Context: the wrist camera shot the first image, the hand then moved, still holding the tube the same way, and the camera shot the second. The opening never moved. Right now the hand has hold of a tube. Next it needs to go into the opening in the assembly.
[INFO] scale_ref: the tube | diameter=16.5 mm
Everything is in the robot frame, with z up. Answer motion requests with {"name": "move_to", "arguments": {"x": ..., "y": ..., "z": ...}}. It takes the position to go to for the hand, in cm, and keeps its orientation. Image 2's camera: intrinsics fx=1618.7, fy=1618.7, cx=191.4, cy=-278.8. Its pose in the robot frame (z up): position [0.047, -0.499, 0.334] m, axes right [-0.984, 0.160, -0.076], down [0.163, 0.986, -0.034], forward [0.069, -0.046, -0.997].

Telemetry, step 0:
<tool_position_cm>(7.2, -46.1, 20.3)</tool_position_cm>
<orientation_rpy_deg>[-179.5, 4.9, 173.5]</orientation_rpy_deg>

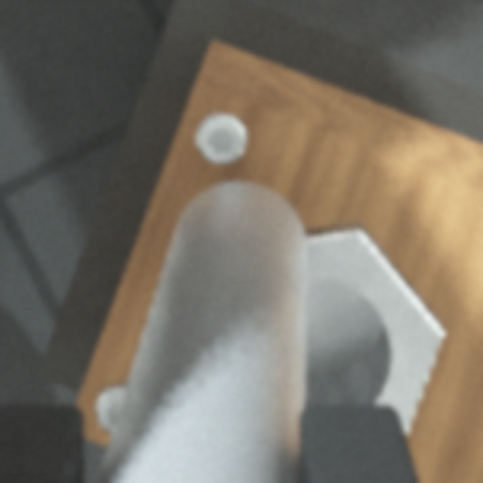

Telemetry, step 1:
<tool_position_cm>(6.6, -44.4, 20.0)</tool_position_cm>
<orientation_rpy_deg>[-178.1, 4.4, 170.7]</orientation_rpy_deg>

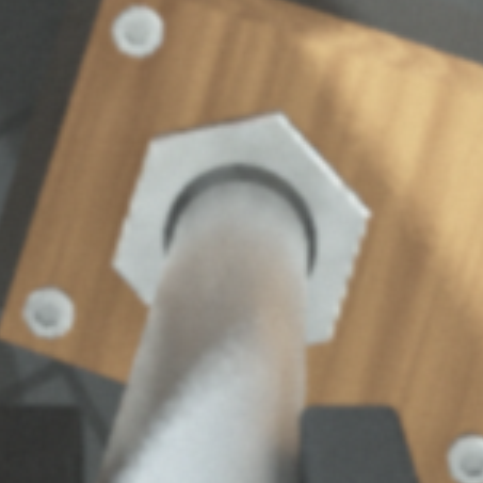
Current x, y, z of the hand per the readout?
(6.6, -44.4, 20.0)
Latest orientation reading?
[-178.1, 4.4, 170.7]
